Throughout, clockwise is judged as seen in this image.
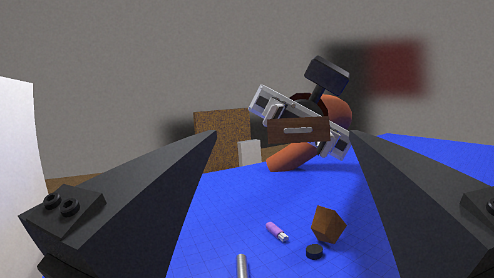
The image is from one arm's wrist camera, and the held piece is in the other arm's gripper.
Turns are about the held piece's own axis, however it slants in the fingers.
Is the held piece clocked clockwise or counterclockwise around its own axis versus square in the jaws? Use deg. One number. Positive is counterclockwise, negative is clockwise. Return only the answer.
32

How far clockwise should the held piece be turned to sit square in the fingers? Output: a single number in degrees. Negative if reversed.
32
